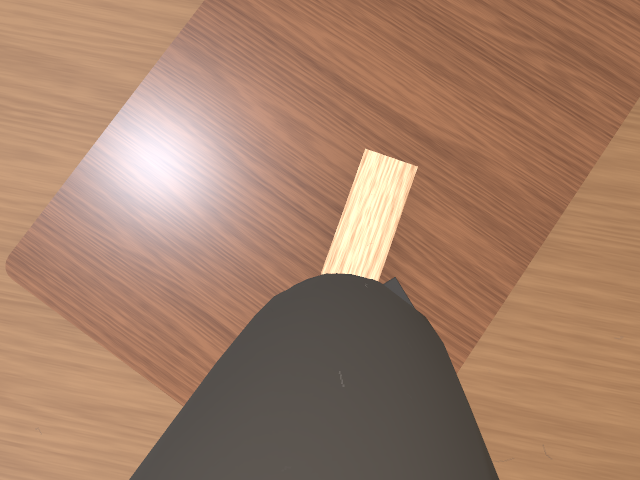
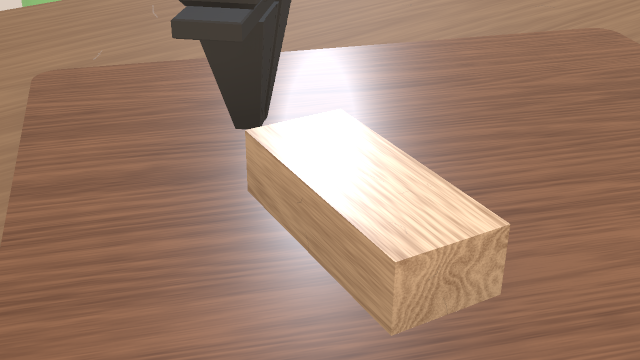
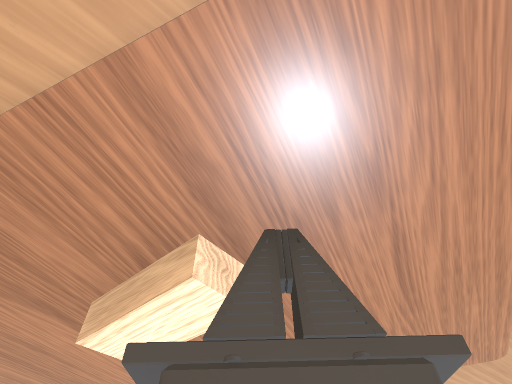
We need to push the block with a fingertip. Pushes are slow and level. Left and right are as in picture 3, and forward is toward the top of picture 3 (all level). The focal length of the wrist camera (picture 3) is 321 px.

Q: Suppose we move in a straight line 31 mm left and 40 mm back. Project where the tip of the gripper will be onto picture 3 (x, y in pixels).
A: (213, 291)

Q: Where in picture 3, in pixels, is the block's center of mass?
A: (163, 306)

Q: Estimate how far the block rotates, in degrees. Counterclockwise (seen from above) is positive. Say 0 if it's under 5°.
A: -10
